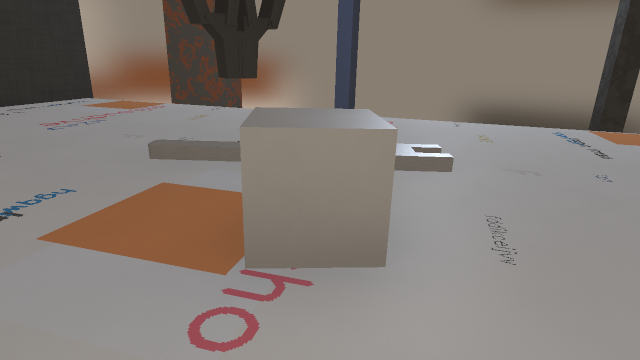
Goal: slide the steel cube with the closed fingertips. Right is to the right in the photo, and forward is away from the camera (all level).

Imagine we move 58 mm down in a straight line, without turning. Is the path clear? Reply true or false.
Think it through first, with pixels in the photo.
Path of the gripper's tip: [238, 77] to [241, 163]
Height above the table: 67 mm to 9 mm
Nothing is in the way.
Answer: true
